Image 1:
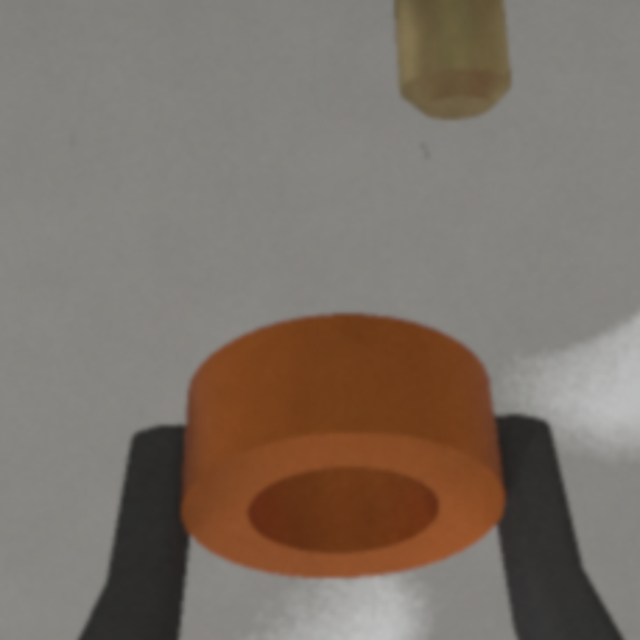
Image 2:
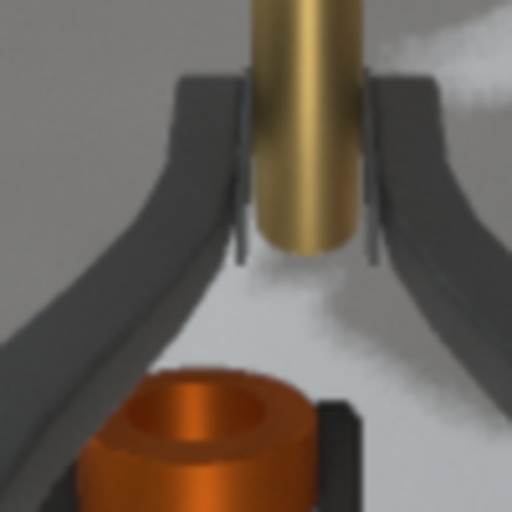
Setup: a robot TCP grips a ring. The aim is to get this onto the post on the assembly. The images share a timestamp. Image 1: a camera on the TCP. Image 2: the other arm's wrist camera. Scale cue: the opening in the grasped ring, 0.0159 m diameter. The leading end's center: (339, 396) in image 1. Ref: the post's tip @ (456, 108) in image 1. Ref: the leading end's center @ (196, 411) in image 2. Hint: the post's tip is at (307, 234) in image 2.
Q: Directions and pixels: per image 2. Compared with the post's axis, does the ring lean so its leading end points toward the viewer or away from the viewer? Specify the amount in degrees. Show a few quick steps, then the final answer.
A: Leading end at (196, 411)
10 mm back along its center line: (197, 493)
If it were straight, that would be at (199, 471)
The difference has a component of 26.8 px toward the viewer
At about 6.78 px/mm, that's 26.8 / 6.78 = 4.0 mm
Its tail end leans asin(4.0 / 10) = 24° that way, so its leading end points away from the viewer
So: away, 24°
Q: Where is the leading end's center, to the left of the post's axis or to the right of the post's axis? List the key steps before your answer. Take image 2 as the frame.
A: Leading end at (196, 411), post at (307, 234)
Gap along the axis ≈ 26.3 mm
Pushed straight on, it lands at (187, 233)
Its miss has a component of 119.2 px to the left
Scale that way ≈ 9.69 px/mm
Offset = 119.2 / 9.69 = 12.3 mm
So: left
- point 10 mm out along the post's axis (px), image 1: (464, 210)
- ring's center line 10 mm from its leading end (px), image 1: (343, 502)
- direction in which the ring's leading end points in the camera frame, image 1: [-0.04, -0.73, 0.68]
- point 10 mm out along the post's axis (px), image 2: (307, 305)
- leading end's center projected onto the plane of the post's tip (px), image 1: (327, 114)
